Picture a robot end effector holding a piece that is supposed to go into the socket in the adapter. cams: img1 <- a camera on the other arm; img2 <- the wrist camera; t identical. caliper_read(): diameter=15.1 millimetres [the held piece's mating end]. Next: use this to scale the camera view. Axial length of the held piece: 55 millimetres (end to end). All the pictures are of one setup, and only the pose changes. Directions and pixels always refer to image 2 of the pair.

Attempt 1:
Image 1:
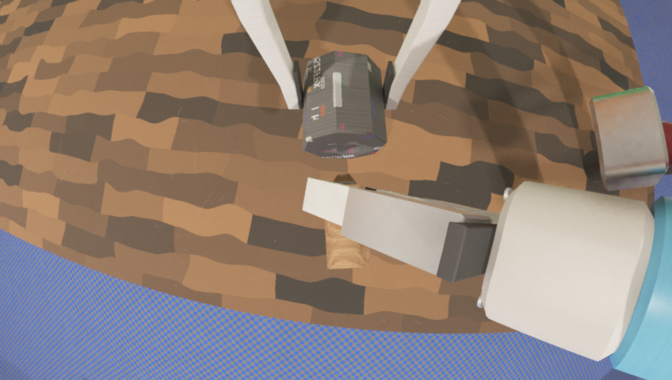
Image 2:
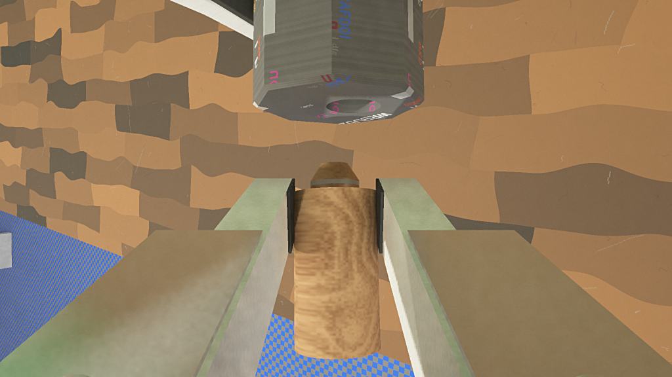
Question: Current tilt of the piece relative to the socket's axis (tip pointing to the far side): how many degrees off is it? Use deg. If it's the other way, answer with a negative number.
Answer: 2
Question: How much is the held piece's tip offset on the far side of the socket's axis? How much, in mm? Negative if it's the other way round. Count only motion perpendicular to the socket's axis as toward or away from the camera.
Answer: -0.3
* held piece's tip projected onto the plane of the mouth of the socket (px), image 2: [334, 106]
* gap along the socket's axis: 18.2 mm

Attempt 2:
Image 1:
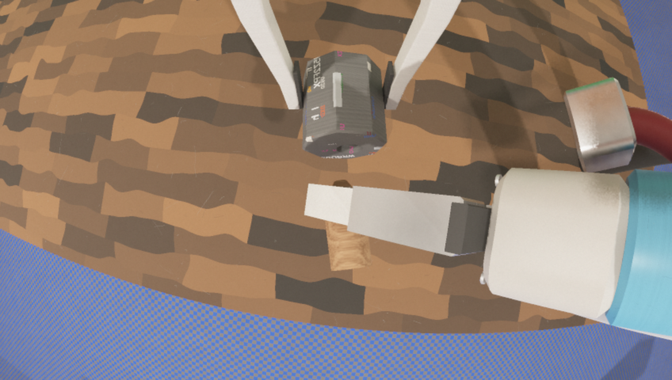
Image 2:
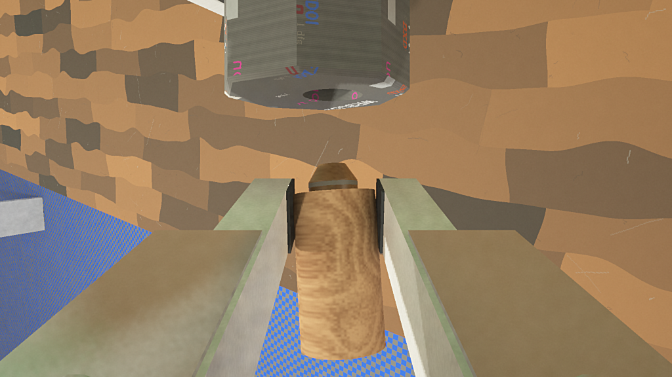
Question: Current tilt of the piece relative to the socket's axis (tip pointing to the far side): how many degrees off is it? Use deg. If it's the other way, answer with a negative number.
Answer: 5
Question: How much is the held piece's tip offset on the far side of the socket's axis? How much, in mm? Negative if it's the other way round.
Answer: 9.2
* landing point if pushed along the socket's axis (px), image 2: [331, 101]
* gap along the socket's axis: 19.5 mm

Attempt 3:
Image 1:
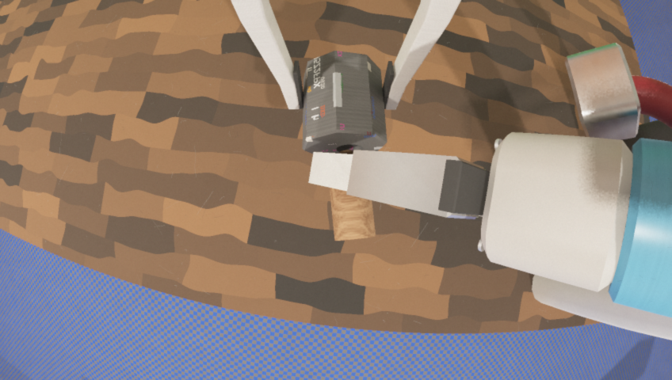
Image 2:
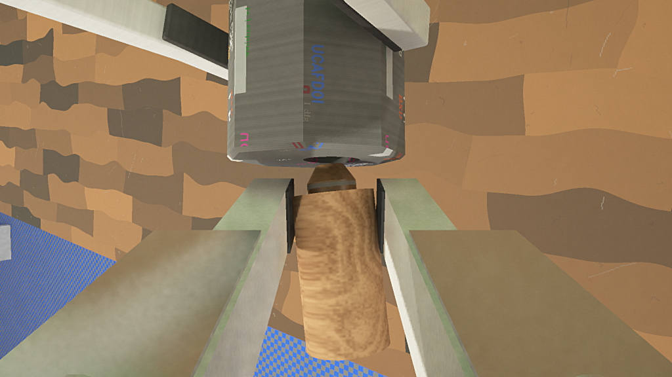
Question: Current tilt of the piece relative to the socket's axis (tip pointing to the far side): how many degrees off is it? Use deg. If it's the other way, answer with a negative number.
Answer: 0
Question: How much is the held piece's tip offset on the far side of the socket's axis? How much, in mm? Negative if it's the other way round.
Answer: 3.0
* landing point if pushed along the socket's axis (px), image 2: [329, 161]
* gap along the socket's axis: 1.2 mm

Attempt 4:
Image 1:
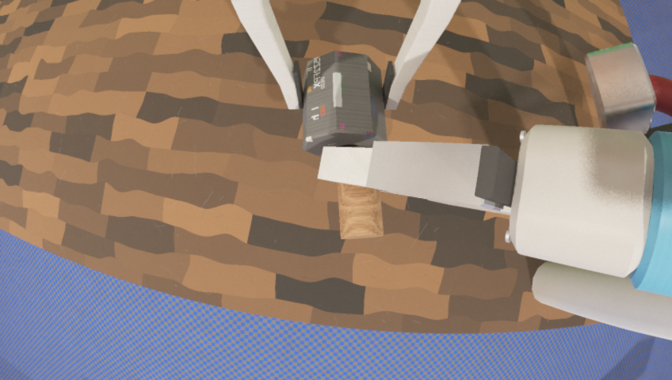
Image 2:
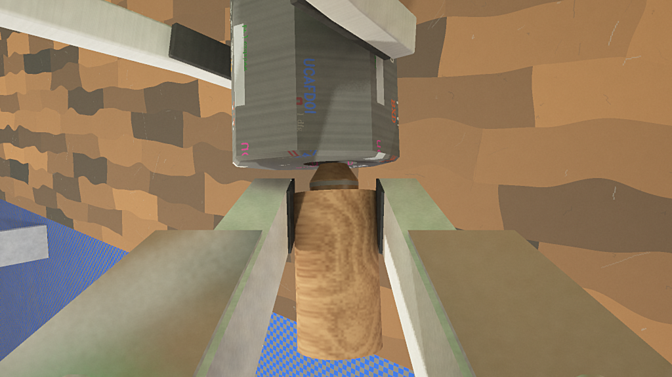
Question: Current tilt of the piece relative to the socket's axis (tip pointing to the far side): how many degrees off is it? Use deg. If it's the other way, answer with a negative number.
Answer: 3
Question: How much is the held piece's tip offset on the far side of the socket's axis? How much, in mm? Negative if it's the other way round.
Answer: -4.1
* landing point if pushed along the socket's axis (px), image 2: [333, 162]
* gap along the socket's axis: 0.7 mm

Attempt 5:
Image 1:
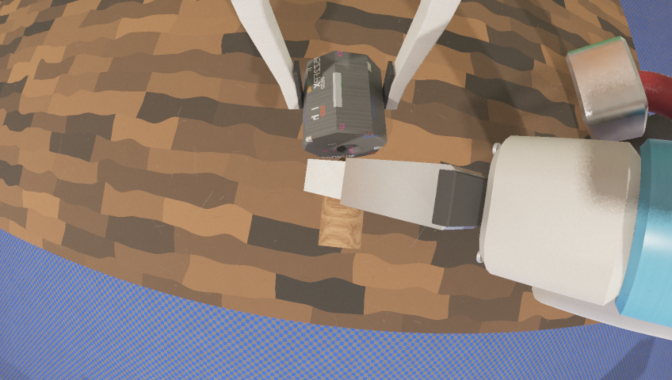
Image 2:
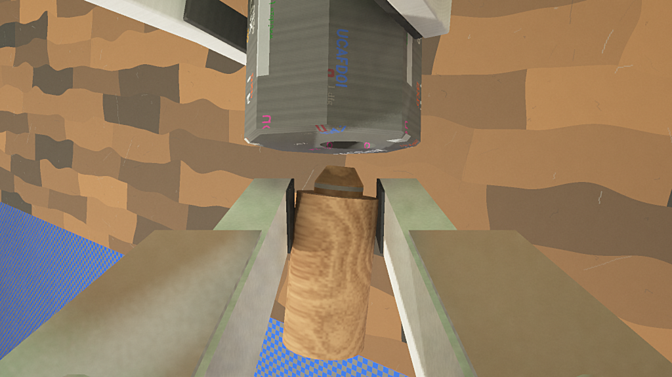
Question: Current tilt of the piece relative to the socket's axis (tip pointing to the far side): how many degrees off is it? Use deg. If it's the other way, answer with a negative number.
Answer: -5
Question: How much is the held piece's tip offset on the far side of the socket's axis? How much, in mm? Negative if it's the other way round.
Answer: 0.2
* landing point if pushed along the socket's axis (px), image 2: [341, 145]
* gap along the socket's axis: 6.5 mm

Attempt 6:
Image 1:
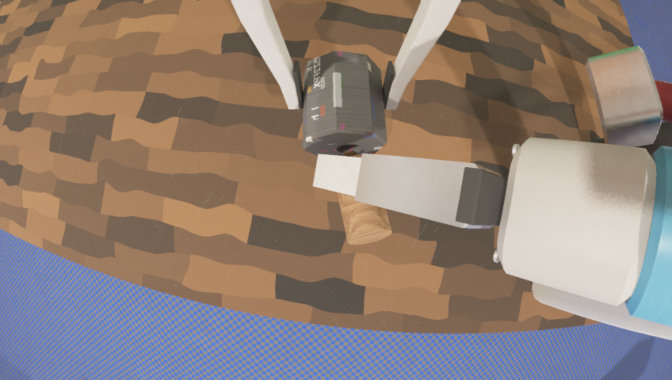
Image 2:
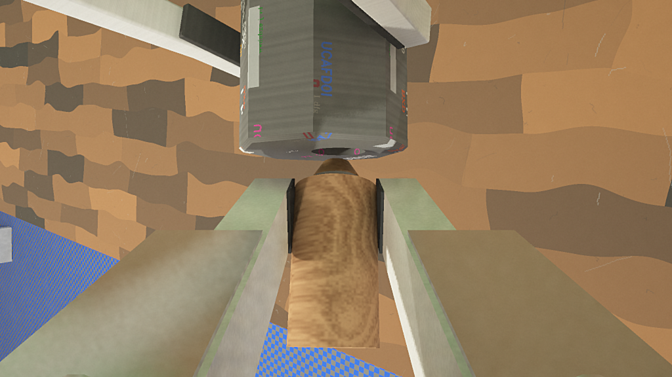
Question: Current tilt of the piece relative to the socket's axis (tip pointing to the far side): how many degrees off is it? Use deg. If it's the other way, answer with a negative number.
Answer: 17
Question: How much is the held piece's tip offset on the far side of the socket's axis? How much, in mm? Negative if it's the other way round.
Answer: -0.1
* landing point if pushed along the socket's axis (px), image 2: [336, 151]
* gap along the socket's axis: 3.8 mm
